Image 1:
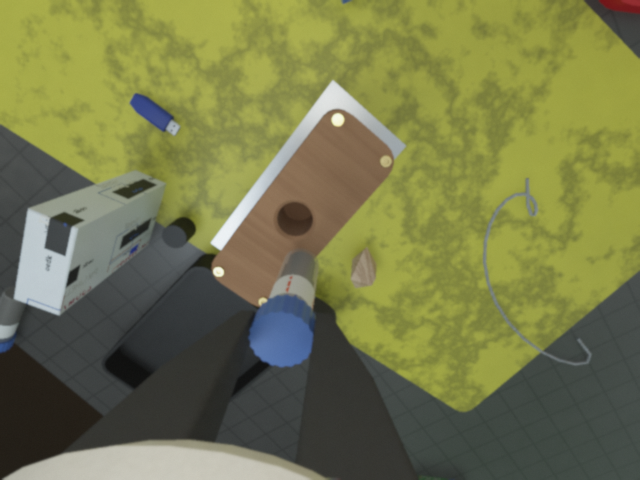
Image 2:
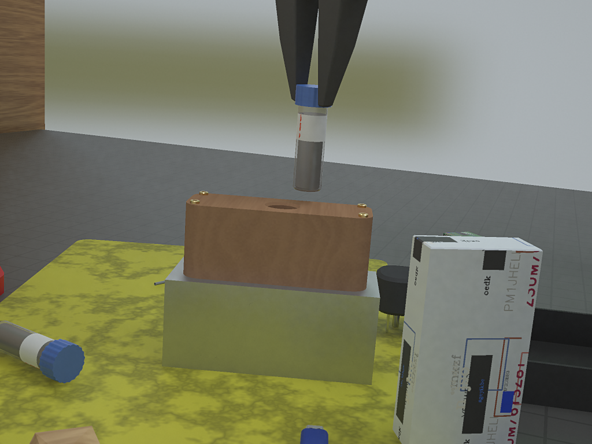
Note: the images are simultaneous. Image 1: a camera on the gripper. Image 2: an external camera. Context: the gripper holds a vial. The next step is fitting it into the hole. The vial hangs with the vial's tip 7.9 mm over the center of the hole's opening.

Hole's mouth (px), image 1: (294, 220)
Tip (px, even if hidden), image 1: (301, 263)
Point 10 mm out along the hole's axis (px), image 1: (292, 227)
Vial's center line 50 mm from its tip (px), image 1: (285, 324)
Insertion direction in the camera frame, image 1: [0.02, -0.37, 0.93]
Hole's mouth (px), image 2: (282, 205)
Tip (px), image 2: (306, 189)
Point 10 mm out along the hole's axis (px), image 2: (283, 187)
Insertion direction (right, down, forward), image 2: [-0.07, 0.98, 0.21]
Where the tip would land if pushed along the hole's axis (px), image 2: (305, 202)
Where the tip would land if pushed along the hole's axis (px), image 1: (302, 256)

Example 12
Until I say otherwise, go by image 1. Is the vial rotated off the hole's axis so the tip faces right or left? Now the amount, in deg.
Right, 2 deg

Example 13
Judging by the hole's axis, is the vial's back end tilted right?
No

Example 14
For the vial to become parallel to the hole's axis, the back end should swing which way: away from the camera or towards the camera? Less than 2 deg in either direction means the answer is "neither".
neither

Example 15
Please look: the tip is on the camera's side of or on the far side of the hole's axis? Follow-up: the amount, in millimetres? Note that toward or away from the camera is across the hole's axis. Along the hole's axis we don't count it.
Far side, 18 mm

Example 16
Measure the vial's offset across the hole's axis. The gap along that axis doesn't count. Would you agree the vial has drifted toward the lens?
No
